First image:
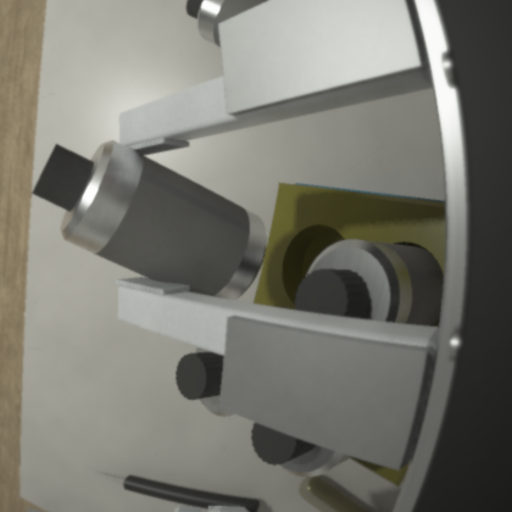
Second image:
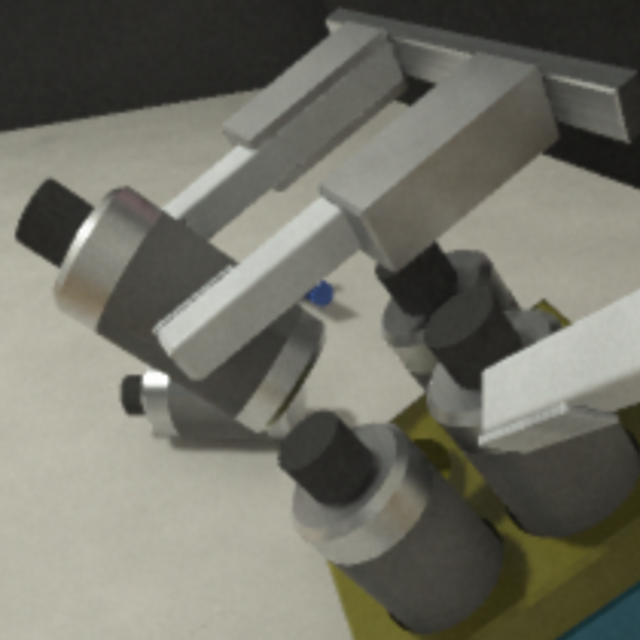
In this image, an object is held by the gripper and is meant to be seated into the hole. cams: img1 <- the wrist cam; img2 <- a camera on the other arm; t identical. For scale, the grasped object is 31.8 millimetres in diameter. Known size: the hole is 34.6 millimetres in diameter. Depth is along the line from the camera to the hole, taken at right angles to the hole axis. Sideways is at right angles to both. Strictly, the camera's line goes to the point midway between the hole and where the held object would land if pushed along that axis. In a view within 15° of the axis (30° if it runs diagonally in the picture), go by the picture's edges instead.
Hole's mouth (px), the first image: [315, 268]
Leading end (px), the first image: [238, 261]
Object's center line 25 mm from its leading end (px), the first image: [173, 230]
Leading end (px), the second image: [296, 381]
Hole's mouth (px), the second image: [398, 486]
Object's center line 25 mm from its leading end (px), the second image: [206, 323]
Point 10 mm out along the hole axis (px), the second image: [378, 465]
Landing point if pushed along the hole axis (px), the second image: [395, 485]
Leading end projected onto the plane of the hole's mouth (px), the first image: [314, 265]
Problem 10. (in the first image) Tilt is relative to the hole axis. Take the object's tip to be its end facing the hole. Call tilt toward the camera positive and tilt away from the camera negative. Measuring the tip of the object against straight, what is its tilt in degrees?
+13°
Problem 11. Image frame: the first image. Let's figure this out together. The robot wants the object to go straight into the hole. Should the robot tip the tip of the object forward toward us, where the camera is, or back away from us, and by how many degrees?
Back away from us, 13 degrees.
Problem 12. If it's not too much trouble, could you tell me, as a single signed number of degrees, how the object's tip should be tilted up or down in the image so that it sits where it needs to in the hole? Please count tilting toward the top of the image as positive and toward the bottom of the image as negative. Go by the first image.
+18°
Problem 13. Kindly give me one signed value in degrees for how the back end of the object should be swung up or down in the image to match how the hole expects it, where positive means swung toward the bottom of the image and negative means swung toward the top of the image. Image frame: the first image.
+18°
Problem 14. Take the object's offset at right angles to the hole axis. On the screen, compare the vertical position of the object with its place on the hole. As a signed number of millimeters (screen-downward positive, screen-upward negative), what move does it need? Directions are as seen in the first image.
+1.2 mm
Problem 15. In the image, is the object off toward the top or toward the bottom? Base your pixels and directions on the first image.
Top
